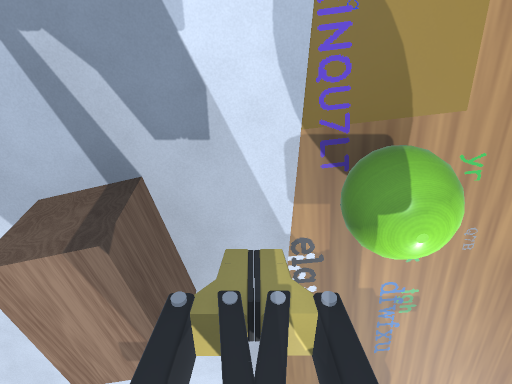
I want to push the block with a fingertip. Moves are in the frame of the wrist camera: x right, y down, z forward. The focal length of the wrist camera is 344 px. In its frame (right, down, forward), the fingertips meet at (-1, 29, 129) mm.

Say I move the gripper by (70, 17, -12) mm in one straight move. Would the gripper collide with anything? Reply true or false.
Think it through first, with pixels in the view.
Path of the gripper's tip: (253, 269) to (458, 327)
Height above the table: 29 mm to 48 mm
Nothing is in the way.
Answer: false

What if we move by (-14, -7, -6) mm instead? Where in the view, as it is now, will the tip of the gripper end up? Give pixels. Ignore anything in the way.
(213, 253)
